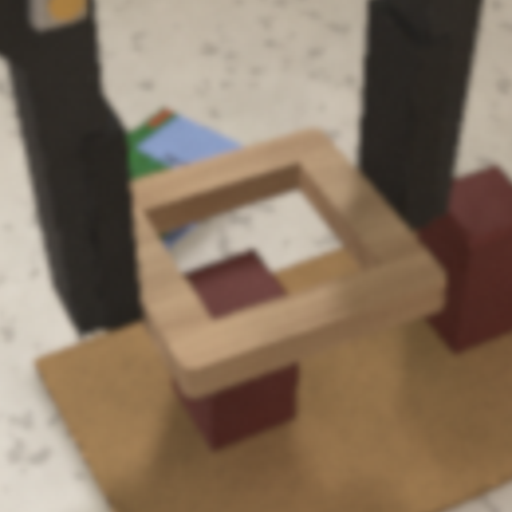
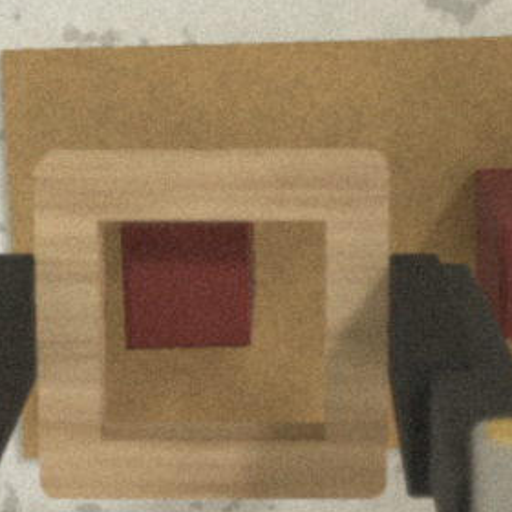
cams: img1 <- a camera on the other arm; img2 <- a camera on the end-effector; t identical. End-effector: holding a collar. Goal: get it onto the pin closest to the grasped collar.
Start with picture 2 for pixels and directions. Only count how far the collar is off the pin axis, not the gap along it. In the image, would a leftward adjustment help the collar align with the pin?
Yes
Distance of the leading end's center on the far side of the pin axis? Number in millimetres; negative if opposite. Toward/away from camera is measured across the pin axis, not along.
1.0
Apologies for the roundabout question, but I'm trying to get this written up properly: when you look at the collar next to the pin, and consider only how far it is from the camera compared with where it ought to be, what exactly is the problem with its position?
It's too far from the camera
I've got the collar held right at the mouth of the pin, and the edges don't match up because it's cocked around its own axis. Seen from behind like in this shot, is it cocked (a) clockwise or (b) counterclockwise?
a
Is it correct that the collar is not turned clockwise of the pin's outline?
No
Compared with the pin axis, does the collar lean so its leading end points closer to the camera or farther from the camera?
Farther
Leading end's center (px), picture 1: [259, 265]
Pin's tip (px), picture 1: [231, 290]
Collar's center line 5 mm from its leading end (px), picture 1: [258, 242]
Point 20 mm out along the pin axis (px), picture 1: [229, 200]
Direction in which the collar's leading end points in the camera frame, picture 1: [0.00, 0.67, 0.74]
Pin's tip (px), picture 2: [185, 290]
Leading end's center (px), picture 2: [214, 316]
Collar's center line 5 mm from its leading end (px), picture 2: [212, 328]
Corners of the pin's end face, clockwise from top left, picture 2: [127, 238], [239, 235], [242, 342], [132, 345]
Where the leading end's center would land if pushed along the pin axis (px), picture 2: [216, 303]
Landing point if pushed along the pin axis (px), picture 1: [259, 289]
